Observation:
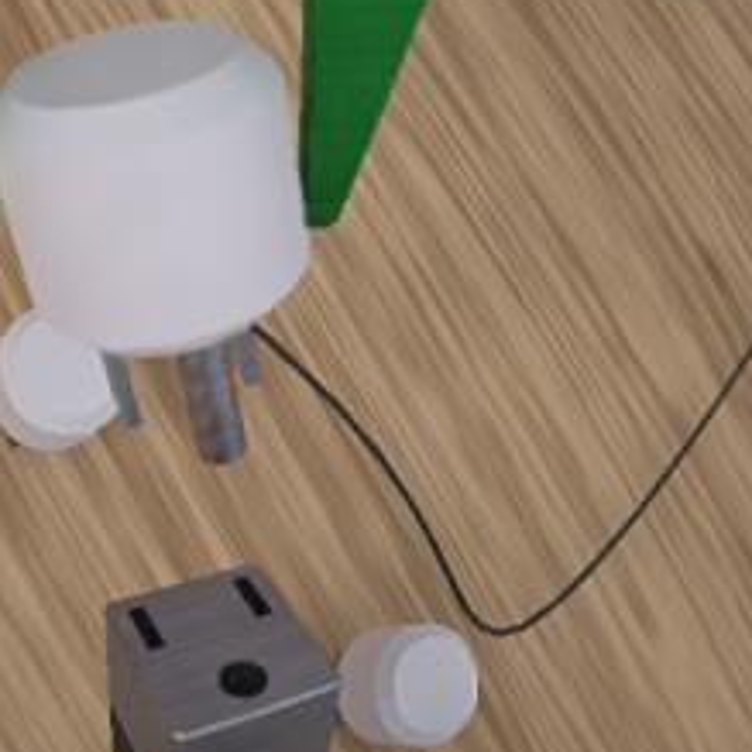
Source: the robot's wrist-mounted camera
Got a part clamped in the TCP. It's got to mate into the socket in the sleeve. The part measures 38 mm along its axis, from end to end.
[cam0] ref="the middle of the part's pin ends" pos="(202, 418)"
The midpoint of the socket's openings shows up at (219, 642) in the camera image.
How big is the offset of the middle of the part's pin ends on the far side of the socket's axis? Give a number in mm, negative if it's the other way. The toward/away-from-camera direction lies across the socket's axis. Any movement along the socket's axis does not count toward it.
7.0

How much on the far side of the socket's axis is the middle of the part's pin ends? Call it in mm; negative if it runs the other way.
7.0

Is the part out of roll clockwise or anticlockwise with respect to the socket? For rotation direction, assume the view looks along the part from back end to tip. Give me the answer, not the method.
clockwise

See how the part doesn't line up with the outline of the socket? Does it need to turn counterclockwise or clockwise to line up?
counterclockwise

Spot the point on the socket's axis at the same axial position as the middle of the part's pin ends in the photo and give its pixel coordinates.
(227, 461)

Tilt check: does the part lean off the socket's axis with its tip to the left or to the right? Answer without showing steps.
right

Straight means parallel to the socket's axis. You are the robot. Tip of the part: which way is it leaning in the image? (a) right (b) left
a

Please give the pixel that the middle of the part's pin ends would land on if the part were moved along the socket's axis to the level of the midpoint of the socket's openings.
(198, 597)

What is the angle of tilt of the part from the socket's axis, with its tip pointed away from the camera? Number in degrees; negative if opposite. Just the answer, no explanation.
4

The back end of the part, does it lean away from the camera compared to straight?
No

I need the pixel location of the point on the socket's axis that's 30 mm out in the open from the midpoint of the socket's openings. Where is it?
(228, 415)

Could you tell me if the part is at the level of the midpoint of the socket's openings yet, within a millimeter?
no
